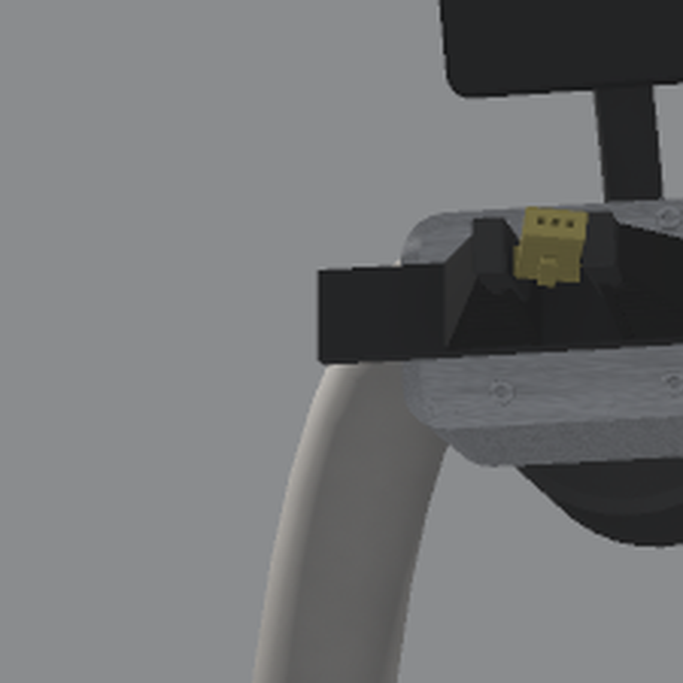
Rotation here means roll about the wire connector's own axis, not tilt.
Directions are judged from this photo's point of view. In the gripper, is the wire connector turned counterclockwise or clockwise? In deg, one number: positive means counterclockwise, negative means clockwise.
-5.5
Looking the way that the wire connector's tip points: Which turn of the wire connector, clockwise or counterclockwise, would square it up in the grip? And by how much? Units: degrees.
clockwise, 5.5°
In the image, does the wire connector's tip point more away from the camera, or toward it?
toward
